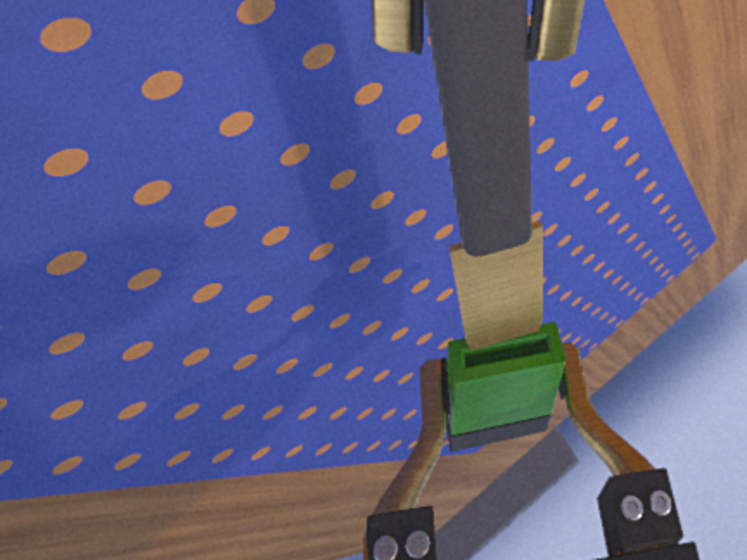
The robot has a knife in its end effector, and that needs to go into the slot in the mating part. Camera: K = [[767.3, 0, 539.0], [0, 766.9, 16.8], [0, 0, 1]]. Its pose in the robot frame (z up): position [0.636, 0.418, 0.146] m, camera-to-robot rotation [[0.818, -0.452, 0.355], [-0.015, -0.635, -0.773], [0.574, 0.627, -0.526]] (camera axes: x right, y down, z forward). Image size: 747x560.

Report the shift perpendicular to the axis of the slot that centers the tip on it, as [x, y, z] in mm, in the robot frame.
[-0.7, 0.3, 2.4]
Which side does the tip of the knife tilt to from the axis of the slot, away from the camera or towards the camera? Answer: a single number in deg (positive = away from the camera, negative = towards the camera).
5
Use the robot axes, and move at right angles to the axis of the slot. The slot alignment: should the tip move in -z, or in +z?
+z
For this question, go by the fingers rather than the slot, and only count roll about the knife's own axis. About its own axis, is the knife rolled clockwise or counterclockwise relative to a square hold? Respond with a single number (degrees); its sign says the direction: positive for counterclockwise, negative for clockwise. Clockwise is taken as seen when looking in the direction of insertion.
16
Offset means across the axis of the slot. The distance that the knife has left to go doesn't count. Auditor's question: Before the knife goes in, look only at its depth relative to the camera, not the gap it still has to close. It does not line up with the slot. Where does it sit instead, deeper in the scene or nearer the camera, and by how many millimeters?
Deeper in the scene, 2 mm
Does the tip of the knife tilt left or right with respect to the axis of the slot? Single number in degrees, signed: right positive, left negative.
5
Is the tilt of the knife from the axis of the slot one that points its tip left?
No
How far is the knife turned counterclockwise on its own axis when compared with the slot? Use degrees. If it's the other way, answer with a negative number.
3
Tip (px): (505, 338)
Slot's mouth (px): (507, 351)
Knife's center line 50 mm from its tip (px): (498, 256)
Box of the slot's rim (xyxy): [463, 336, 550, 366]
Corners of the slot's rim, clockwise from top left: (463, 351), (546, 336), (550, 350), (466, 366)
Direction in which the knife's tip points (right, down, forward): [0.00, 0.70, 0.71]
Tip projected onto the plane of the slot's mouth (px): (504, 342)
